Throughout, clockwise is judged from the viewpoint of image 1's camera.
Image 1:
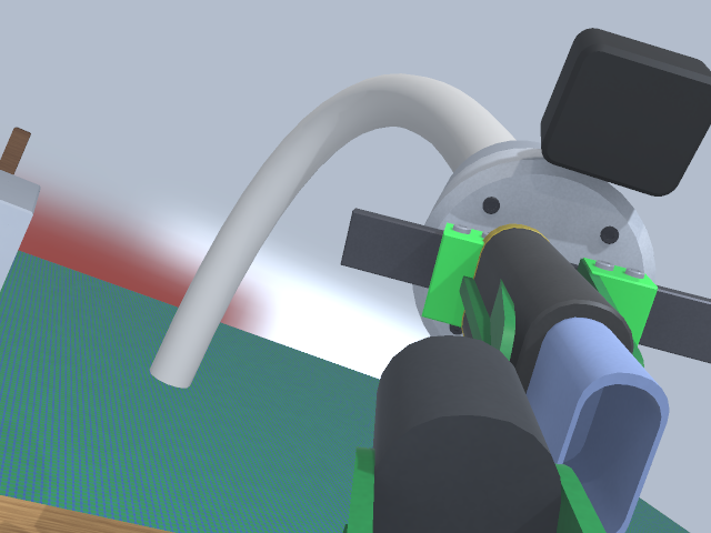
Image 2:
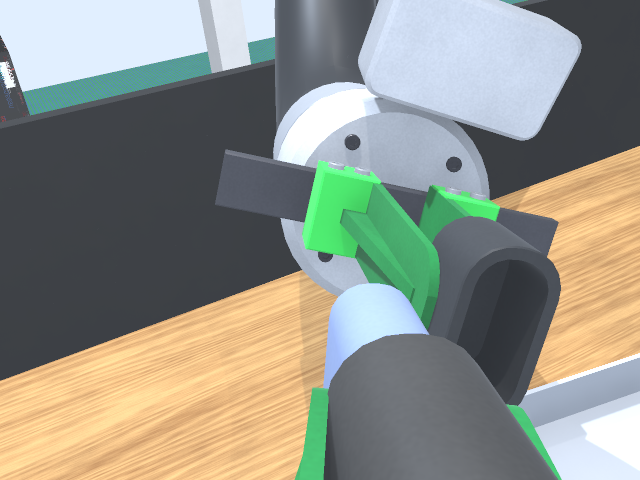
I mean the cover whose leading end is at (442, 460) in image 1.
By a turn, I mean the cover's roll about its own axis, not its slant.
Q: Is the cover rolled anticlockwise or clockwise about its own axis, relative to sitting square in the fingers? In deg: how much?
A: anticlockwise, 0.7°
